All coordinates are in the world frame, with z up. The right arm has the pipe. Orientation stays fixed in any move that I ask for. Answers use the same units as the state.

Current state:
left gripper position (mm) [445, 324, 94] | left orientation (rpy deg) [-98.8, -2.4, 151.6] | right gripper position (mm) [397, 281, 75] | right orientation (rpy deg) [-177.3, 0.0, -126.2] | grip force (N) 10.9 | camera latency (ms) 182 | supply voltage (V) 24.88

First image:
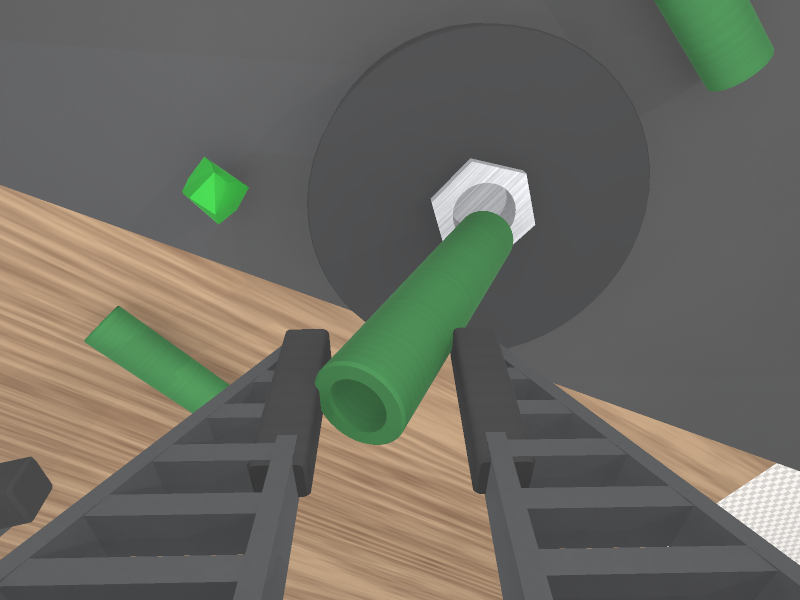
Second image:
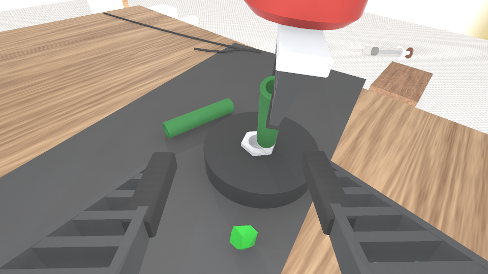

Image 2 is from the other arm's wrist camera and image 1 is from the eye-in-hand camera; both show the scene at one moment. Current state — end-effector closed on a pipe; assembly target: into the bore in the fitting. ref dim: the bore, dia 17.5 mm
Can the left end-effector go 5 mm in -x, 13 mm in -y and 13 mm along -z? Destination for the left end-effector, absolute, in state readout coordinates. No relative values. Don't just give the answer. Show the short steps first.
Now at [445, 324, 94]
Move by [-5, -13, -13]
x: 445 - 5 = 440
y: 324 - 13 = 311
z: 94 - 13 = 81
Final answer: [440, 311, 81]
